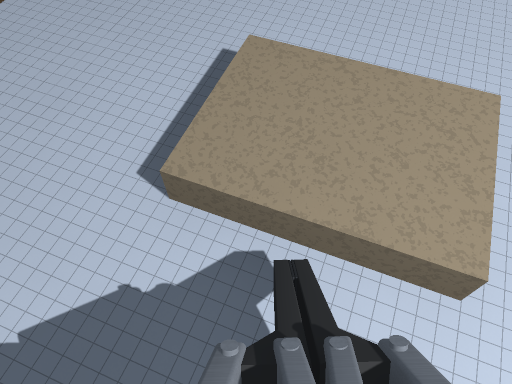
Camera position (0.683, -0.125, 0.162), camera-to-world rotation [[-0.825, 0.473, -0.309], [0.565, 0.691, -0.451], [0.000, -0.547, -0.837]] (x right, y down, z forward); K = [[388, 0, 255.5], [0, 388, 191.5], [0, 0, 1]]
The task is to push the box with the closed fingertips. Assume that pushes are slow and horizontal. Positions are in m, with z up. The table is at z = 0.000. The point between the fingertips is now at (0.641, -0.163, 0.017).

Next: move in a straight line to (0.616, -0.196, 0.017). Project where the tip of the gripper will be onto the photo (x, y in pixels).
(290, 187)

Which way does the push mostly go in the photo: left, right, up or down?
up

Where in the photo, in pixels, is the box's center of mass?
(338, 146)

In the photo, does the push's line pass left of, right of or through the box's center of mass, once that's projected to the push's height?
Left of it

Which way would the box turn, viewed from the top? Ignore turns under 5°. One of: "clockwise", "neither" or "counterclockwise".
clockwise

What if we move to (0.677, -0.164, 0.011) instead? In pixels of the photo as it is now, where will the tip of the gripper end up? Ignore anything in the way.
(211, 330)

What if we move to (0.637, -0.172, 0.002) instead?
(282, 266)

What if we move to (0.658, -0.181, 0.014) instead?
(228, 265)
